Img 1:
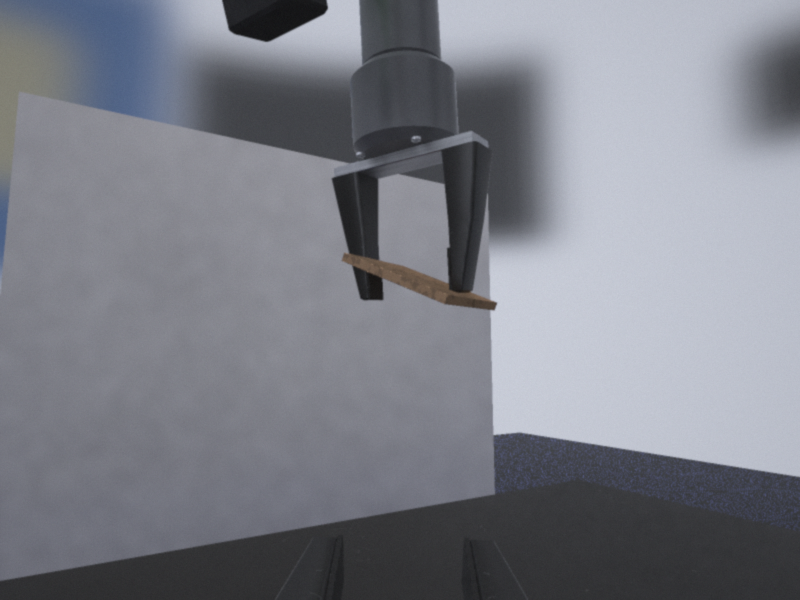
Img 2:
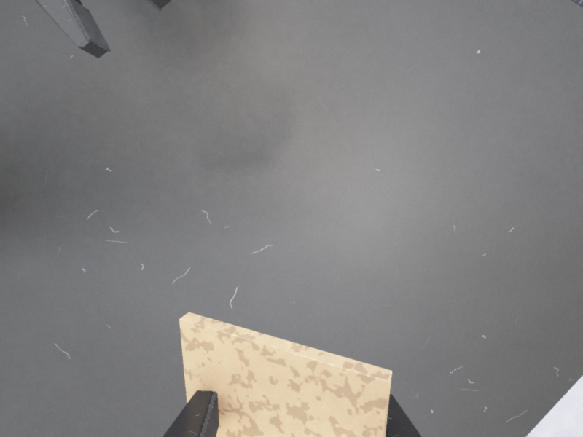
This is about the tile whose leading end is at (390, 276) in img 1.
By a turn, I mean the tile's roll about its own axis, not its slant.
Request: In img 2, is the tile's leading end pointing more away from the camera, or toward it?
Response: toward
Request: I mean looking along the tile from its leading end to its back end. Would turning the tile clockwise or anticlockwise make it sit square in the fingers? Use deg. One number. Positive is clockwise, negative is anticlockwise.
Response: -24
